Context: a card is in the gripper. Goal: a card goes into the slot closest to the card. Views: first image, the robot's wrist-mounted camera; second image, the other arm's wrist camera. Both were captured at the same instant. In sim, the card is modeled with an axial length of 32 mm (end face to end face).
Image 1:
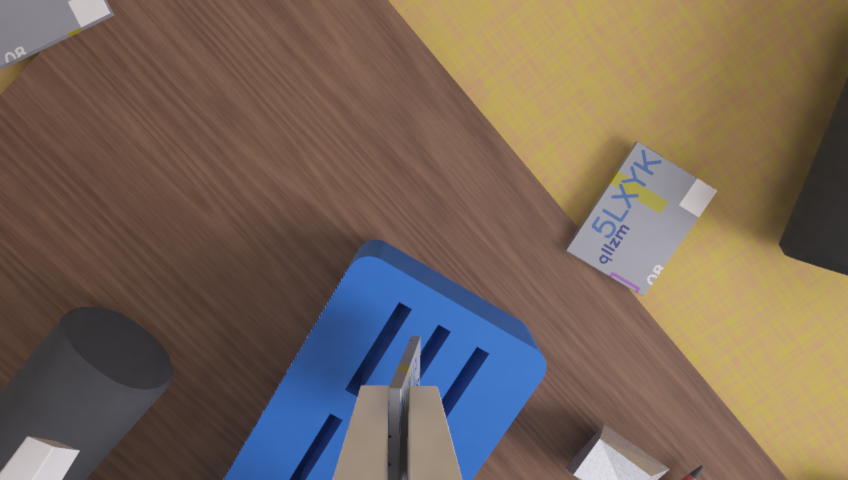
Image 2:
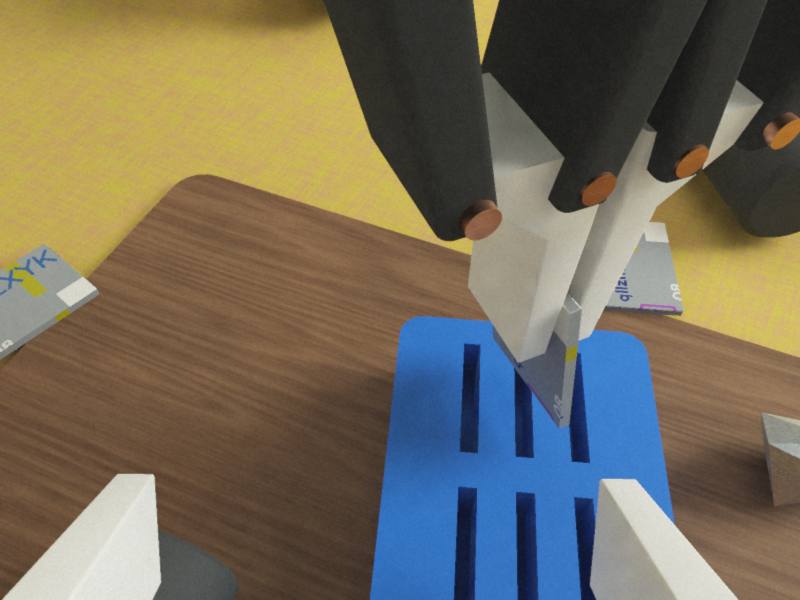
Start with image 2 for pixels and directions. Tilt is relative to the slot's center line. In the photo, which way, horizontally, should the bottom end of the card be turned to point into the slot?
Left

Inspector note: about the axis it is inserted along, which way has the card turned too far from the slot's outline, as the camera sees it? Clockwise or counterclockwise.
counterclockwise

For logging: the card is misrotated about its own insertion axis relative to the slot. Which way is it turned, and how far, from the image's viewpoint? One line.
counterclockwise 30 degrees
